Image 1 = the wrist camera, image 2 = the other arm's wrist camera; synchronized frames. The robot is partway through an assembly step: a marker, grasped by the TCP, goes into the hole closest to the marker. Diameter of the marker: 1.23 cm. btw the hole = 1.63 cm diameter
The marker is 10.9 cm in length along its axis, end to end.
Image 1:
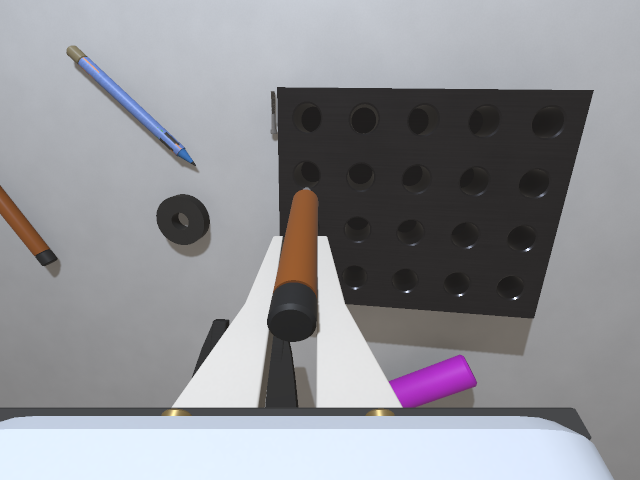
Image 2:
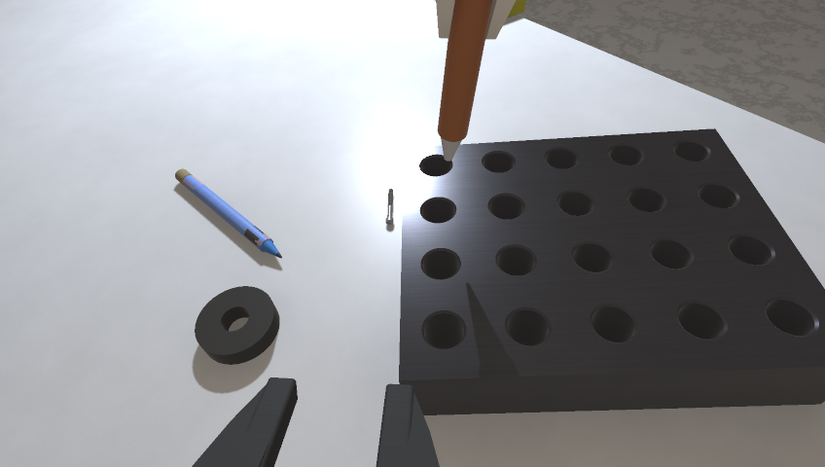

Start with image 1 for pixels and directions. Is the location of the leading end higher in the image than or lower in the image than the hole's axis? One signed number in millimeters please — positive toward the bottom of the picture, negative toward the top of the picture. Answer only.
2.6

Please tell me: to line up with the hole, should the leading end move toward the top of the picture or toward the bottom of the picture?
Up

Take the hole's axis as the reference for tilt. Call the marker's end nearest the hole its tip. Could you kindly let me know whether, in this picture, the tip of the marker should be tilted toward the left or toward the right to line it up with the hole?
The tip should be tilted toward the right.

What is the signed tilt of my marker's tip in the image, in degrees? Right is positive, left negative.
-7°

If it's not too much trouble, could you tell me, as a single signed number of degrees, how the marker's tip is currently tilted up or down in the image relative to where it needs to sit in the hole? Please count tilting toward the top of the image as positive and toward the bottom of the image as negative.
+9°

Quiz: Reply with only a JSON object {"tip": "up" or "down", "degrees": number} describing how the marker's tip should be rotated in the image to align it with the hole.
{"tip": "down", "degrees": 9}
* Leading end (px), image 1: (307, 187)
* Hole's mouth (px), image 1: (306, 175)
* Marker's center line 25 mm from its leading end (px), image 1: (305, 203)
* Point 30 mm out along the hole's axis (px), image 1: (298, 182)
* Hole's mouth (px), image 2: (438, 209)
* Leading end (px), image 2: (447, 166)
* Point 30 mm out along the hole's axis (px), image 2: (435, 163)
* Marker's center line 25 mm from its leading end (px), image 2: (453, 125)
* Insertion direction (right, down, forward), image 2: [0.08, 0.66, 0.75]
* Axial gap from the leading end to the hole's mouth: 30.2 mm
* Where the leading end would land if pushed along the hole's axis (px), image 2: (448, 212)
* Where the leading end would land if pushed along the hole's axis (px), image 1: (314, 179)

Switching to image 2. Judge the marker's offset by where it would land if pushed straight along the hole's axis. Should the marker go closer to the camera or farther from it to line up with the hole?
Farther

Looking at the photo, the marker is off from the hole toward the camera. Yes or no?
Yes
